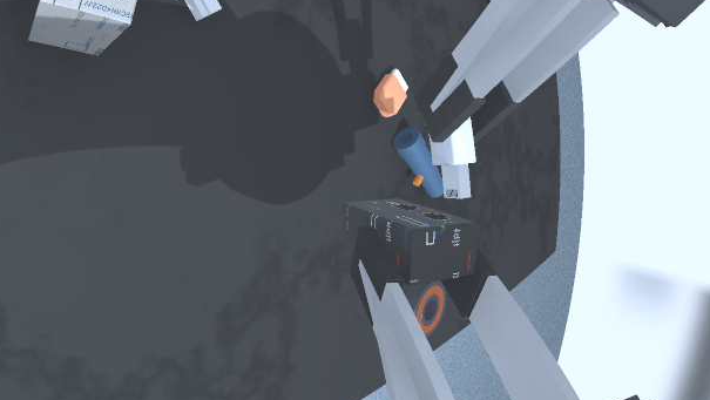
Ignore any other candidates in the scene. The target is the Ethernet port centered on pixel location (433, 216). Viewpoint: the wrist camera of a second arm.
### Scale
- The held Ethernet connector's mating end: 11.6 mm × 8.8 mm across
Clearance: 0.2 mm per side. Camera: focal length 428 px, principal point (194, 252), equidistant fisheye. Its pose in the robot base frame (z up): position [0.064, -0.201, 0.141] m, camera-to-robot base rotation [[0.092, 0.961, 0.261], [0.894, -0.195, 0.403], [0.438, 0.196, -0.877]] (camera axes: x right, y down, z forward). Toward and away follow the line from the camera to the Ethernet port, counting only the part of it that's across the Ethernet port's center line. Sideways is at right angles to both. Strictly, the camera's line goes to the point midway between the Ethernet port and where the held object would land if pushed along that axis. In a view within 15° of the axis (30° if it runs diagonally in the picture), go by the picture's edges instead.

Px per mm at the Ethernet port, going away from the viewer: 0.5
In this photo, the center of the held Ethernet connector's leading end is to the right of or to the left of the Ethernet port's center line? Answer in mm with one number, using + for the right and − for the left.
9.9
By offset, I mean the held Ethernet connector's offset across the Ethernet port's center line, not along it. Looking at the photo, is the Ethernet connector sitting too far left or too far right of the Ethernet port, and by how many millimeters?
Too far right, 9.9 mm
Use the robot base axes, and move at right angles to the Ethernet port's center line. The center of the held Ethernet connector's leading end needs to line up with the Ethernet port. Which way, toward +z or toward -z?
+z
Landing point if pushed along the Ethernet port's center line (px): (457, 203)
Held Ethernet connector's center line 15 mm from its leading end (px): (454, 163)
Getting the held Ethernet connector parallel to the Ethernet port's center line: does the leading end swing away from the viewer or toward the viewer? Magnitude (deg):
2.3 degrees away
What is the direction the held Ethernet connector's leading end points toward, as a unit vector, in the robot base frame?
[0.99, 0.02, 0.11]
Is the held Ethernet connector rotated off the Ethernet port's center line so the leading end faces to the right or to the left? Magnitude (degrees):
6.4 degrees right
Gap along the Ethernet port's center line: 2.6 mm
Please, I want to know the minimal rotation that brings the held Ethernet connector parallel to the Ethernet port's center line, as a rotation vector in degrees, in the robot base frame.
[0, 7, -1]
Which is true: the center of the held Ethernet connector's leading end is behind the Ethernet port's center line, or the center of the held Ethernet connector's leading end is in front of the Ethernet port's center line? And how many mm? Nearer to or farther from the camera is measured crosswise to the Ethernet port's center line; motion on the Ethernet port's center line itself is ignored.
Hard to tell from this view: somewhere between 30.0 mm behind and 40.0 mm behind. A closer look or another angle would help.
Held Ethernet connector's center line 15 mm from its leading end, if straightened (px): (457, 163)
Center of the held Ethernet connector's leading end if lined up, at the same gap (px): (434, 209)
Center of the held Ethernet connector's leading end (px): (457, 197)
